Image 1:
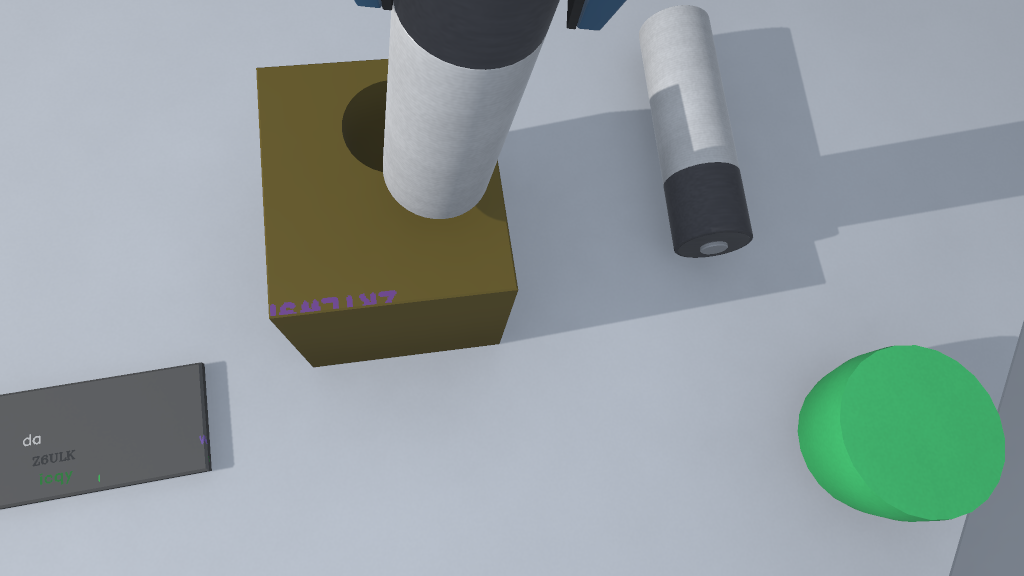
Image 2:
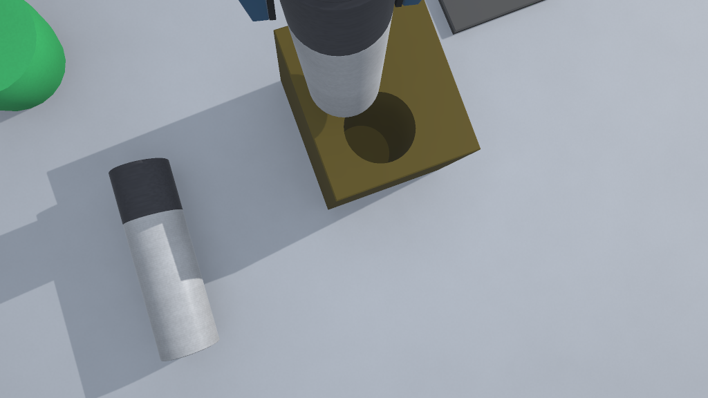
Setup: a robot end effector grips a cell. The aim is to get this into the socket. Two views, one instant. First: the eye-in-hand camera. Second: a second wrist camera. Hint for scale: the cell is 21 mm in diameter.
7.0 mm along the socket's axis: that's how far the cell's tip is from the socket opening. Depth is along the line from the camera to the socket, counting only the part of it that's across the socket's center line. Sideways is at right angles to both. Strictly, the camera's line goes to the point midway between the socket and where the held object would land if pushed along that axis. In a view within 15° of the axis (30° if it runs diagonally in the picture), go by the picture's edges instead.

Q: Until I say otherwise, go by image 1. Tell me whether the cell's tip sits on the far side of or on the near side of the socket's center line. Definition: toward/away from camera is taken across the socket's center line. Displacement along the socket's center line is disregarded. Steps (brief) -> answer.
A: Image 1: tip at (436, 170), socket at (395, 125)
Image 2: tip at (343, 82), socket at (379, 127)
Let g be the gap along the axis, d the offset away from image 1's camera, and s the offset to the right in image 1
s ≈ 7.6 mm
In image 1 it looks -9.3 mm out along the axis: 0.51 g + 0.86 d - 0.04 s = -9.3
In image 2 it looks 4.5 mm out along the axis: 0.27 g - 0.58 d - 0.77 s = 4.5
Solving: g = 7.0 mm, d = -14.6 mm
So: Near side
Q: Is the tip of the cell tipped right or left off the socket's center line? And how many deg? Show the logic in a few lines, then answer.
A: Tip at (436, 170)
30 mm back along its center line: (454, 86)
If it were straight, that would be at (435, 83)
The difference has a component of 19.5 px right
At about 6.35 px/mm, that's 19.5 / 6.35 = 3.1 mm
Its rear end leans asin(3.1 / 30) = 6° that way, so its tip points left
So: Left, 6°
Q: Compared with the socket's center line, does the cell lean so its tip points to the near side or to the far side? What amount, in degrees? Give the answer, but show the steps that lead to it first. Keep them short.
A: If it were straight, the cell would be seen about 27° from end-on
It's seen about 27° from end-on
Its rear end leans 27 - 27 = 0°
So: 0°
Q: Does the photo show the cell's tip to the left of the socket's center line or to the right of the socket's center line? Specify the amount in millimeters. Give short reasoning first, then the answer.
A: Tip at (436, 170), socket at (395, 125)
Gap along the axis ≈ 7.0 mm
Pushed straight in, it lands at (436, 186)
Its miss has a component of 36.6 px right
Scale that way ≈ 4.8 px/mm
Offset = 36.6 / 4.8 = 7.6 mm
So: Right, 7.6 mm
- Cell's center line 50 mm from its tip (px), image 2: (338, 3)
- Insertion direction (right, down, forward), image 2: [-0.10, 0.07, 0.99]
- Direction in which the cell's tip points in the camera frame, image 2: [0.00, 0.06, 1.00]
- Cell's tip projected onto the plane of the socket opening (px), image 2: (342, 89)
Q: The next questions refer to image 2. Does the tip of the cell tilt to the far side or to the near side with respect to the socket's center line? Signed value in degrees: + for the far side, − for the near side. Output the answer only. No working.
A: +3
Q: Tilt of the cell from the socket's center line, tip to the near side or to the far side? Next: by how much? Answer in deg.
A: Far side, 3°
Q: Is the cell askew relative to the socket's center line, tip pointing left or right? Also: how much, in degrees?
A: Right, 5°
